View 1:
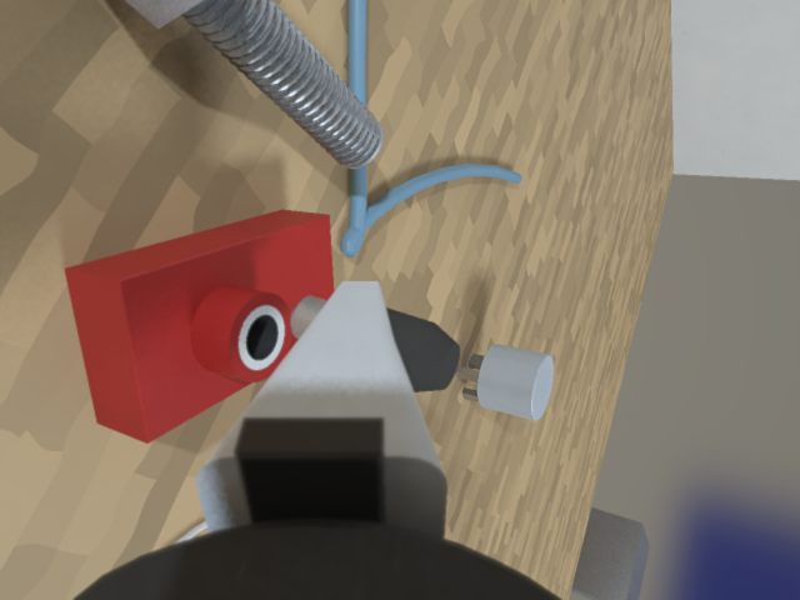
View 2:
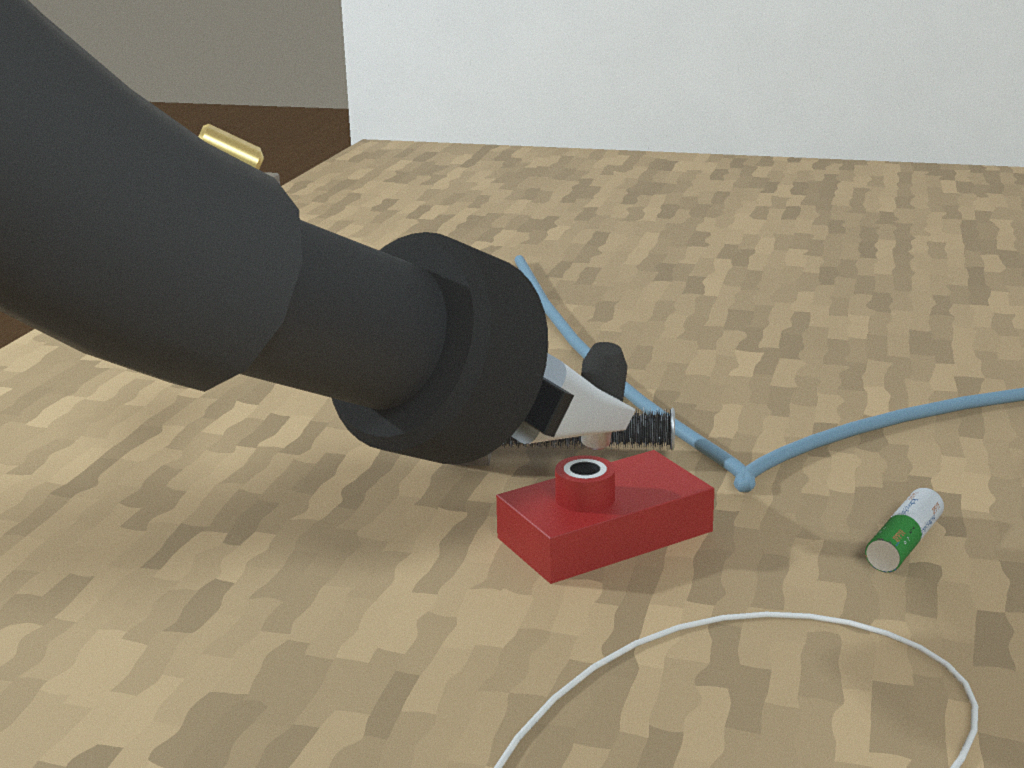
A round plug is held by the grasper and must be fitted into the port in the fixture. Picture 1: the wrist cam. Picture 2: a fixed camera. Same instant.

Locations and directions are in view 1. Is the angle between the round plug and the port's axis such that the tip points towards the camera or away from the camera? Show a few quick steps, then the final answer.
Tip at [300, 315]
30 mm back along its center line: [401, 350]
If it were straight, that would be at [399, 336]
The difference has a component of 5.5 px away from the camera
At about 1.98 px/mm, that's 5.5 / 1.98 = 2.8 mm
Its rear end leans asin(2.8 / 30) = 5° that way, so its tip points towards the camera
=> Towards
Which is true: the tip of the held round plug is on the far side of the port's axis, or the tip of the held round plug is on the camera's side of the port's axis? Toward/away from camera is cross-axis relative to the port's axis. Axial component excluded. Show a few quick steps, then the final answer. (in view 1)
View 1: tip at [300, 315], port at [262, 337]
View 2: tip at [595, 444], port at [585, 468]
Let g be the gap along the axis, d the offset away from view 1's camera, and s the offset downward in view 1
s ≈ -7.7 mm
In view 1 it looks 7.8 mm out along the axis: 0.76 g + 0.65 d + 0.02 s = 7.8
In view 2 it looks 3.9 mm across the axis (right is positive): 1.0 d + 0.08 s = 3.9
Solving: g = 6.6 mm, d = 4.5 mm
=> Far side
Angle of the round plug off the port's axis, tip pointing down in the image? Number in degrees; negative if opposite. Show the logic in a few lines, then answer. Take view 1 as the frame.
Tip at [300, 315]
30 mm back along its center line: [401, 350]
If it were straight, that would be at [399, 336]
The difference has a component of 12.5 px down in the image
At about 4.21 px/mm, that's 12.5 / 4.21 = 3.0 mm
Its rear end leans asin(3.0 / 30) = 6° that way, so its tip points up in the image
=> -6
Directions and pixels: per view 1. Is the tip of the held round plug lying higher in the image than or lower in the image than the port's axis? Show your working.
Tip at [300, 315], port at [262, 337]
Gap along the axis ≈ 6.6 mm
Pushed straight in, it lands at [280, 311]
Its miss has a component of 29.6 px up in the image
Scale that way ≈ 3.84 px/mm
Offset = 29.6 / 3.84 = 7.7 mm
=> Higher
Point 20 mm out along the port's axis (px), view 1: [324, 352]
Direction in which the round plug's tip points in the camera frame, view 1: [-0.87, -0.27, 0.41]
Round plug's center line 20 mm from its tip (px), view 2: [600, 400]
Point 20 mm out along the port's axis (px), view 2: [585, 422]
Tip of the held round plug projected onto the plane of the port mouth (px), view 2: [595, 459]
